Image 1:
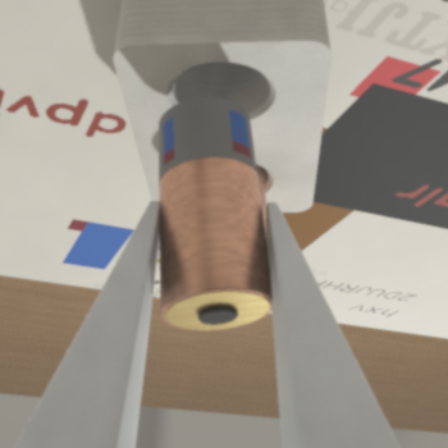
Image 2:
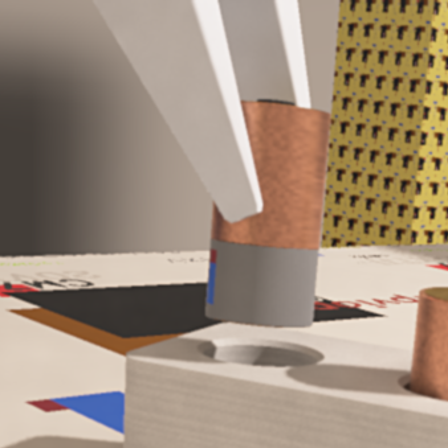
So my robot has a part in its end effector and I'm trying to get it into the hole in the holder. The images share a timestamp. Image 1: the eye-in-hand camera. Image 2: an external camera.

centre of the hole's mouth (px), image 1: [221, 95]
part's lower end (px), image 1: [204, 123]
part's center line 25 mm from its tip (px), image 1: [210, 207]
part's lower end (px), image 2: [259, 321]
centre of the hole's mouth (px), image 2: [260, 352]
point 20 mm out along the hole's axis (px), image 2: [265, 271]
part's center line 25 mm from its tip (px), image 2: [267, 216]
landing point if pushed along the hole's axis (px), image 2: [257, 356]
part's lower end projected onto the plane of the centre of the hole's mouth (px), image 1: [205, 98]
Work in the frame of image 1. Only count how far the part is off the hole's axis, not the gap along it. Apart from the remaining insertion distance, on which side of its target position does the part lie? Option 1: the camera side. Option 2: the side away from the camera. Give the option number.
2
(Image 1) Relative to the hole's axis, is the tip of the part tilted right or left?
left
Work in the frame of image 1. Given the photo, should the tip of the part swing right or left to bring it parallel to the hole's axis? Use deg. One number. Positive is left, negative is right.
-5
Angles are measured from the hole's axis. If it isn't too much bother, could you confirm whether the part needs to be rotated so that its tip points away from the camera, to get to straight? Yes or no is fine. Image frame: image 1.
No
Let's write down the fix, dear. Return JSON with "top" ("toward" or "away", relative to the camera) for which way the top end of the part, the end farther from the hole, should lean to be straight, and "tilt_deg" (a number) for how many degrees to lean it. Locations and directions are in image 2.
{"top": "toward", "tilt_deg": 5}
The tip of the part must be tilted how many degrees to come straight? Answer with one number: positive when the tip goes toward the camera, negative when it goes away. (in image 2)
-5°
